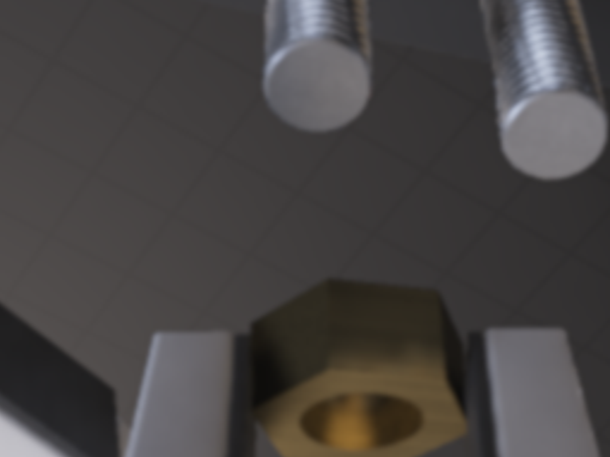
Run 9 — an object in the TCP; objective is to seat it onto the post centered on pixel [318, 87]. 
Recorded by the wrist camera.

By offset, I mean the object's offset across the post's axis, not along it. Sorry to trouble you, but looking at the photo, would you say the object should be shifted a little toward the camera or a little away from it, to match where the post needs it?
toward
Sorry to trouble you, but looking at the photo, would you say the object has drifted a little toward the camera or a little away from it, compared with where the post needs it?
away
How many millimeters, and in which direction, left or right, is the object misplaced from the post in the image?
4.0 mm, right
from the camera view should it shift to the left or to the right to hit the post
to the left
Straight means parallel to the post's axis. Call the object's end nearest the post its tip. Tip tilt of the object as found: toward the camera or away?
As found, the tip is tilted 21° toward the camera.
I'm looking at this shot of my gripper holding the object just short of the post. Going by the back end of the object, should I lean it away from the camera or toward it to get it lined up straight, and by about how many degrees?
Toward the camera, 21°
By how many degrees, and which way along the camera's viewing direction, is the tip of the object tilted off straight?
21° toward the camera
